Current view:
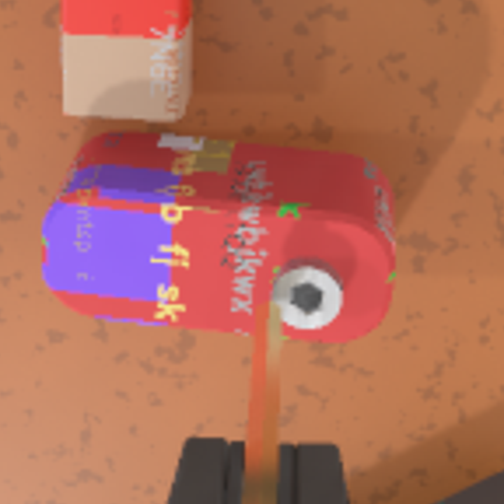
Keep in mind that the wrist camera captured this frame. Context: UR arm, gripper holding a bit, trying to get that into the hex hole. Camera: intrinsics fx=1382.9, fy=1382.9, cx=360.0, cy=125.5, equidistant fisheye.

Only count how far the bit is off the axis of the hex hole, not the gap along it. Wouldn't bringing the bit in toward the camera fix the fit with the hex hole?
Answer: Yes
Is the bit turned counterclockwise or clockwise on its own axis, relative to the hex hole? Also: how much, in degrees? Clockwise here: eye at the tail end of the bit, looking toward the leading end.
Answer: Can't tell exactly from this view: probably between 23° clockwise and 9° counterclockwise. I'd look again from closer, or from another side.
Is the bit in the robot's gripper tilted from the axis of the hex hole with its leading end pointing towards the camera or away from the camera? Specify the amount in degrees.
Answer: 9° away
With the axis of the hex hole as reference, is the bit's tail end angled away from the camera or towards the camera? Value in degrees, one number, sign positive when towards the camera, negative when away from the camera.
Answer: 9
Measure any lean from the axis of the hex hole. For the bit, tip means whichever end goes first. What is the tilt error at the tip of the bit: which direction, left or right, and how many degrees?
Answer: Left, 2°
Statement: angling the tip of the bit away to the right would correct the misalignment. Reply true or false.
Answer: true
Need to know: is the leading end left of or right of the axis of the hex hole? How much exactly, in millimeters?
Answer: 6 mm left
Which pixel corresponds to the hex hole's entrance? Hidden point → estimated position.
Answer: (306,298)
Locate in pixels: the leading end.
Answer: (268,312)
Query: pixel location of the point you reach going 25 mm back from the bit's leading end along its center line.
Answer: (265,374)
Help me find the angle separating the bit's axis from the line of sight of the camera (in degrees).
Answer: 21
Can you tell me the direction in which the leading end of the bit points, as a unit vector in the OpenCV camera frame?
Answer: [-0.04, -0.23, 0.97]
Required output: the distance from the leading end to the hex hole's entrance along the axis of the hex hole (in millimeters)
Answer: 2
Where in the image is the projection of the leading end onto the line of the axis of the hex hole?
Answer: (306,304)
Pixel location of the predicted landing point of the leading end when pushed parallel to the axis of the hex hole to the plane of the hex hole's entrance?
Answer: (269,306)
